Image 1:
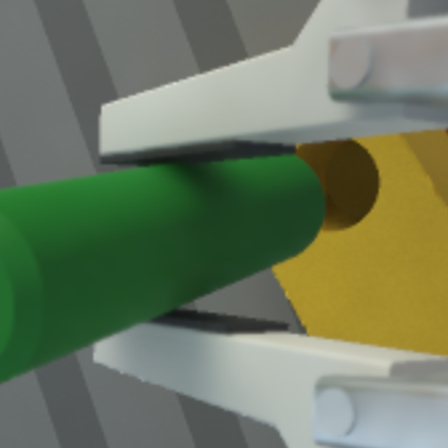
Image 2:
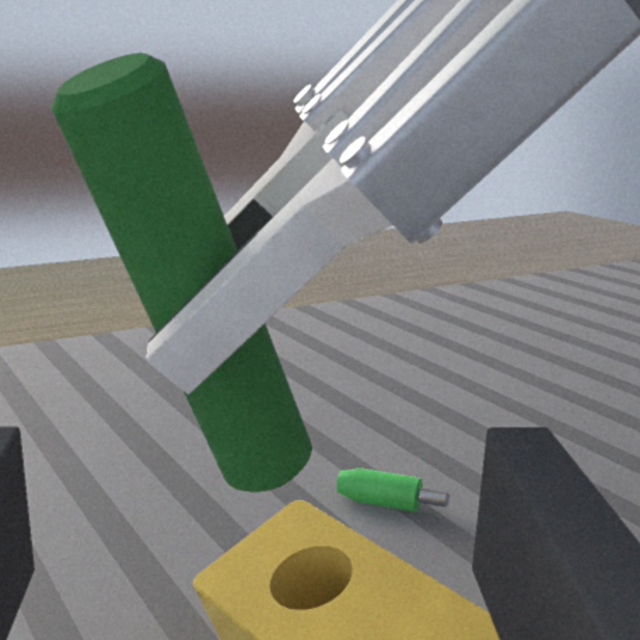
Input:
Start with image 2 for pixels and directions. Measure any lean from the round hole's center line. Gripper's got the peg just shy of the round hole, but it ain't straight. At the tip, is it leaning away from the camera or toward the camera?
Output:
Away

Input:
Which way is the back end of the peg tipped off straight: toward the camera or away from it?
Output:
The back end is tipped toward the camera.

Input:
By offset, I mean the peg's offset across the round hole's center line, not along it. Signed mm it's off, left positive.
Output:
-0.8 mm

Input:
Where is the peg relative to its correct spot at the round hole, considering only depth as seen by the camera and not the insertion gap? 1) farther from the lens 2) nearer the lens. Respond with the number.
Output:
2
